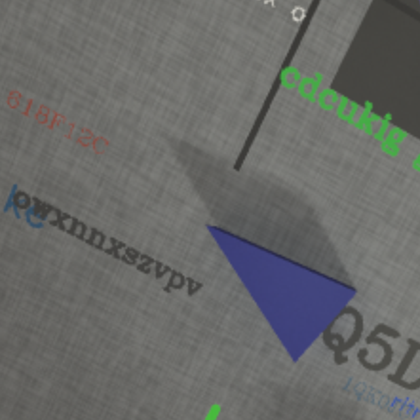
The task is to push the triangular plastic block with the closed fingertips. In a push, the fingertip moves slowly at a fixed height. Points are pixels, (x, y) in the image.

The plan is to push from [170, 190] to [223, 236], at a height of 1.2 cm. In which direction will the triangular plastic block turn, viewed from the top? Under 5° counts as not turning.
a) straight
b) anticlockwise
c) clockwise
a
